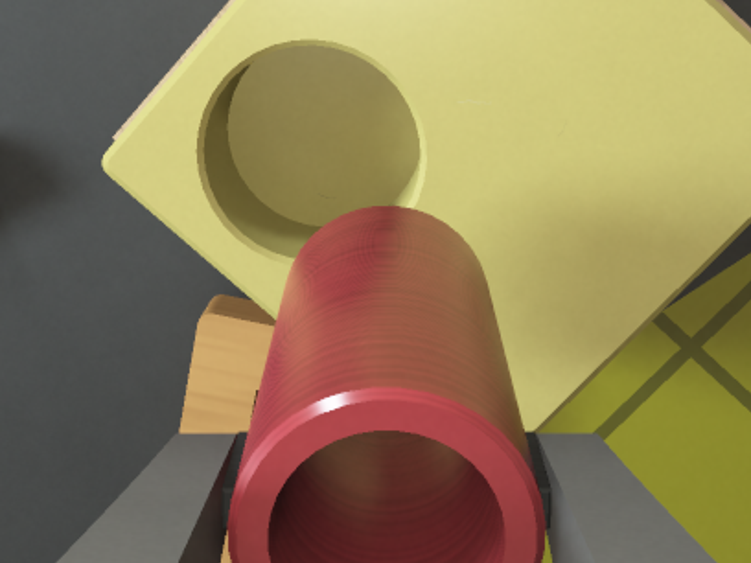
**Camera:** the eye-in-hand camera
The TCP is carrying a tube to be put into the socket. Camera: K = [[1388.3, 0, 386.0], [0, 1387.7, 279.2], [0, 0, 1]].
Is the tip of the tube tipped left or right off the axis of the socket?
left
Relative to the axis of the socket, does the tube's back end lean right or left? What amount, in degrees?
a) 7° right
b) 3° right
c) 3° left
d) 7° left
b
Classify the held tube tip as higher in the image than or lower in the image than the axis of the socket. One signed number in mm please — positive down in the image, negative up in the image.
19
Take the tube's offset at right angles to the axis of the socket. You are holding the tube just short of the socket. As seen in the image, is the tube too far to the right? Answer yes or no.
Yes
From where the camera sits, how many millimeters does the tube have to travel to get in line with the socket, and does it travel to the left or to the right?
13 mm, to the left
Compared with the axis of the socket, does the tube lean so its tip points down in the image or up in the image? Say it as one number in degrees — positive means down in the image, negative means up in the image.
-1
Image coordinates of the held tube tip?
[386, 305]
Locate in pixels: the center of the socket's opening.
[311, 156]
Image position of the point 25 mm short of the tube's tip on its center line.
[386, 363]
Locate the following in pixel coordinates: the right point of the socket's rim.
[420, 157]
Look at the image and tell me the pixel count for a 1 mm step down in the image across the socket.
6.4
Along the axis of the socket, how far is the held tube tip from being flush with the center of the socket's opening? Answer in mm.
Hard to tell from nearly end-on: about 6 to 28 mm. A look from the side would settle it.
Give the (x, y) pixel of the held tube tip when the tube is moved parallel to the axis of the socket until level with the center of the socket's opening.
[392, 272]
